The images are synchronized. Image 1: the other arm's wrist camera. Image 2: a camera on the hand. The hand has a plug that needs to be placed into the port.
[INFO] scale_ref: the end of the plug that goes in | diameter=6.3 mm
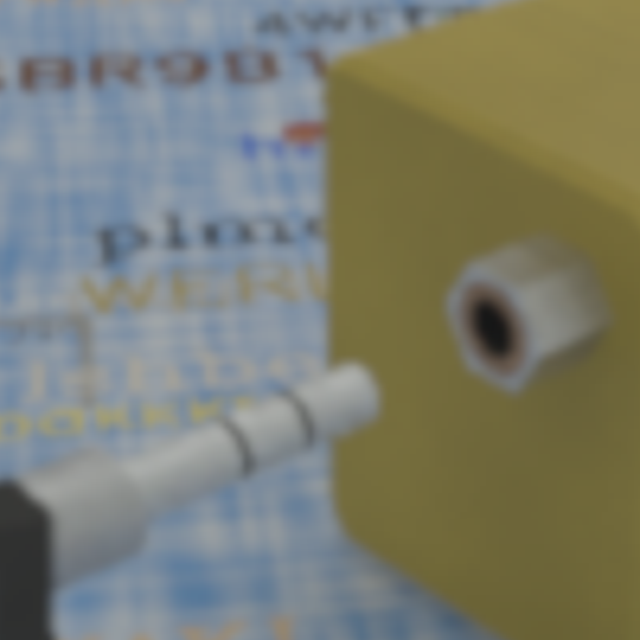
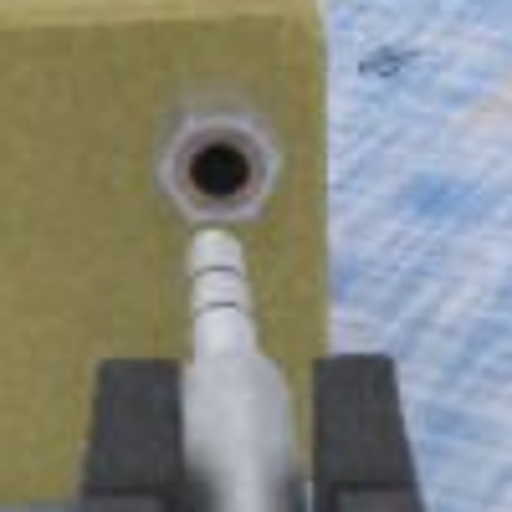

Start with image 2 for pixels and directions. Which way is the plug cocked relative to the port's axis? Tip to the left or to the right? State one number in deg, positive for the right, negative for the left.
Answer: 0
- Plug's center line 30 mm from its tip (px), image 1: [112, 500]
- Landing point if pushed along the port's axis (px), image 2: [203, 187]
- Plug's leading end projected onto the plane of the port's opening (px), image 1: [479, 338]
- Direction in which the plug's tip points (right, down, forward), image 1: [0.66, -0.33, 0.68]
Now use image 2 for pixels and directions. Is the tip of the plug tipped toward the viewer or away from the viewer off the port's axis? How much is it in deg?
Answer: Away, 1°
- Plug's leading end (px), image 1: [364, 390]
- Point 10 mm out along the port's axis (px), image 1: [420, 361]
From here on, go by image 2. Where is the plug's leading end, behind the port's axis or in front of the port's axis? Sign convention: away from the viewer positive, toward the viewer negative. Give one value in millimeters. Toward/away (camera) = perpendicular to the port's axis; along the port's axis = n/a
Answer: +1.8
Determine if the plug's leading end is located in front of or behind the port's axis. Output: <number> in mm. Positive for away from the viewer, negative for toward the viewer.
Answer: +1.8
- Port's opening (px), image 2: [219, 170]
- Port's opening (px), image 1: [492, 328]
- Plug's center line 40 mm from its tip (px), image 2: [238, 454]
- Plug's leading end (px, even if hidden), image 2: [212, 252]
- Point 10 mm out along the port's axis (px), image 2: [226, 210]
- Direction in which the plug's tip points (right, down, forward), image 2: [-0.11, -0.60, 0.79]
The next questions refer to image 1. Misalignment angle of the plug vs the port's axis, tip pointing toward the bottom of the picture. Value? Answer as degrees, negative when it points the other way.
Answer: +1
